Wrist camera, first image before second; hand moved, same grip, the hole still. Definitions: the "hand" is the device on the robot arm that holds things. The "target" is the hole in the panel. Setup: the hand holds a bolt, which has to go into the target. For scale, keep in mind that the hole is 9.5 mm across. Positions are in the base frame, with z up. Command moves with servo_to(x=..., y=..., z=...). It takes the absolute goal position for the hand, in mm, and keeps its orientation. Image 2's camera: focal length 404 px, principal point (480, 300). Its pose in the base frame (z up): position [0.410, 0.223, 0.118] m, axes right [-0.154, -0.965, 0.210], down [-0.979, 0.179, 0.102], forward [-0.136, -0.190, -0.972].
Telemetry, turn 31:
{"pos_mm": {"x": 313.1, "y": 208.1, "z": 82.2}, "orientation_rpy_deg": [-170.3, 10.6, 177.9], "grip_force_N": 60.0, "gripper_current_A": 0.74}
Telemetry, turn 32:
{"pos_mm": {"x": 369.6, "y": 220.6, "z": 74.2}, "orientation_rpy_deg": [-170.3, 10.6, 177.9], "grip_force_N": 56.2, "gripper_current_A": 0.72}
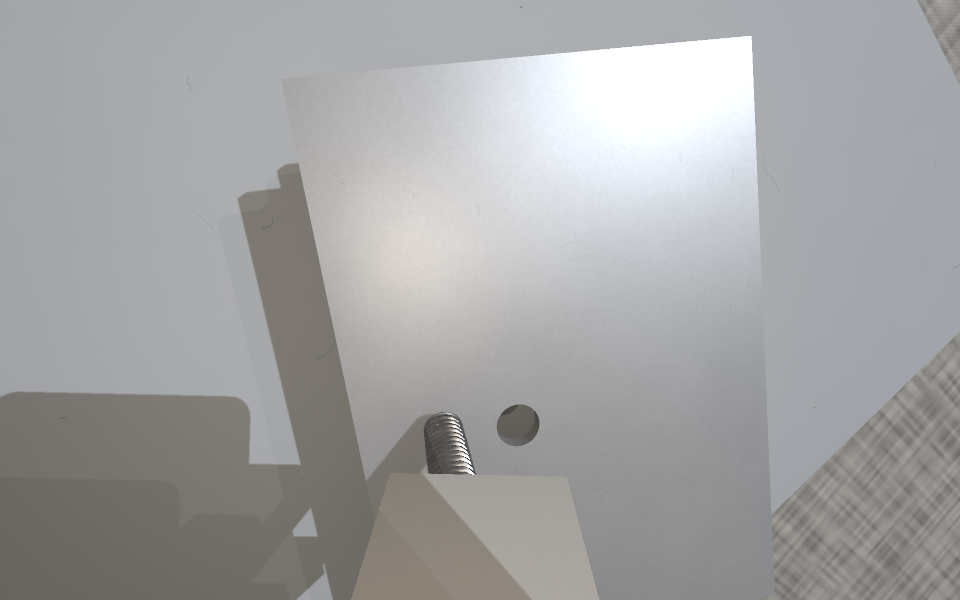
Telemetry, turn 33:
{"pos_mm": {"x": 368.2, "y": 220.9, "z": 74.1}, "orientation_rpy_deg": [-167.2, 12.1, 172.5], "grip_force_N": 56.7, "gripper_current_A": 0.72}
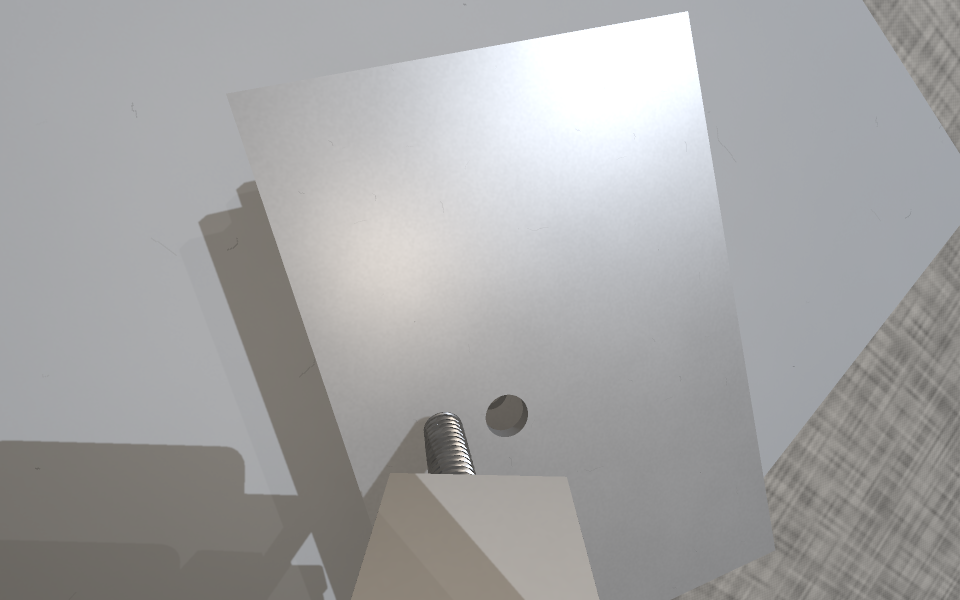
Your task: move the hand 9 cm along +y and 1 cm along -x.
servo_to(x=358.2, y=310.9, z=74.1)
